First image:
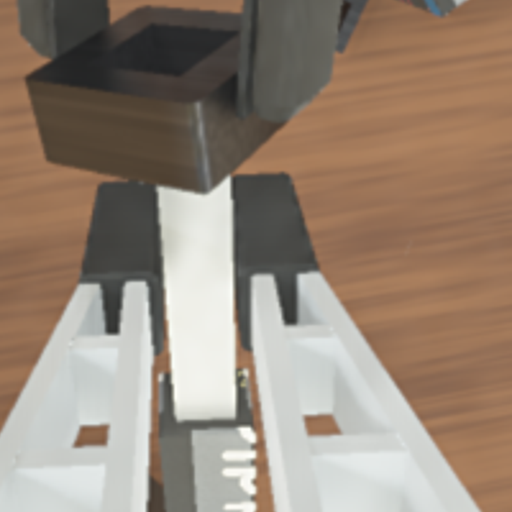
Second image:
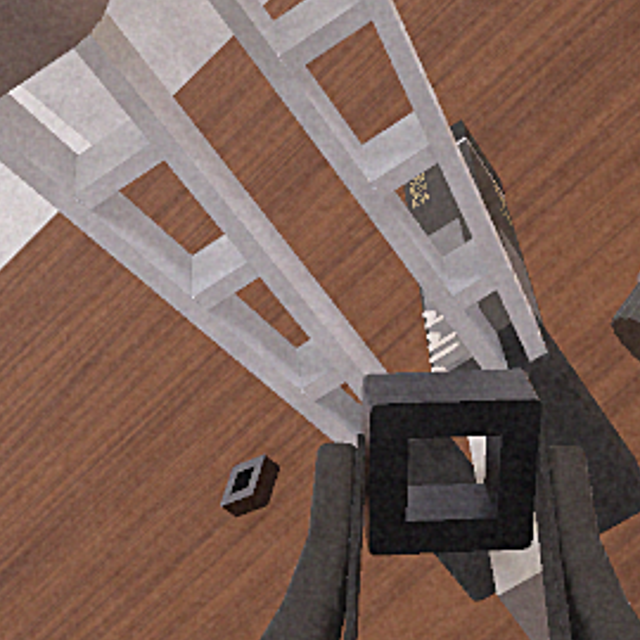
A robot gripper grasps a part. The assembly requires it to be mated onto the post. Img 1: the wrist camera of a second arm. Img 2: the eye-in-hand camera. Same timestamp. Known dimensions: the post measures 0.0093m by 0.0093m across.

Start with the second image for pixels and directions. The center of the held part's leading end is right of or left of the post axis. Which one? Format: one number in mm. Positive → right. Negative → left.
-8.7
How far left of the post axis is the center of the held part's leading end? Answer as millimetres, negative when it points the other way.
8.7
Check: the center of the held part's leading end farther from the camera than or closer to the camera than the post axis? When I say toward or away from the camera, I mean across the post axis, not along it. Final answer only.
closer
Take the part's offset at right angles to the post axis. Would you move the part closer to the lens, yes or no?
No
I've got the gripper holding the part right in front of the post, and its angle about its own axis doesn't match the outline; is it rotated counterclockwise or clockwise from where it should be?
It's rotated 34° clockwise from where it should be.
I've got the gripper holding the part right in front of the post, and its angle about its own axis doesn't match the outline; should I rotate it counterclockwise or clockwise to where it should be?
Rotate it 34° counterclockwise.
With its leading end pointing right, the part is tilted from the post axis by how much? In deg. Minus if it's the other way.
-5
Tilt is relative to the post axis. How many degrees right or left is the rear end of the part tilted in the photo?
5° right.
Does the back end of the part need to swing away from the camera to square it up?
Yes
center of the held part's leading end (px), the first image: (178, 133)
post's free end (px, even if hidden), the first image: (187, 45)
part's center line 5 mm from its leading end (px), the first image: (170, 83)
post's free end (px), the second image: (550, 603)
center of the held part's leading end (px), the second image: (442, 445)
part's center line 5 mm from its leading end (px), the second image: (448, 465)
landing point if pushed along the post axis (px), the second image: (441, 438)
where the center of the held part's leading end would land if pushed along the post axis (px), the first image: (179, 149)
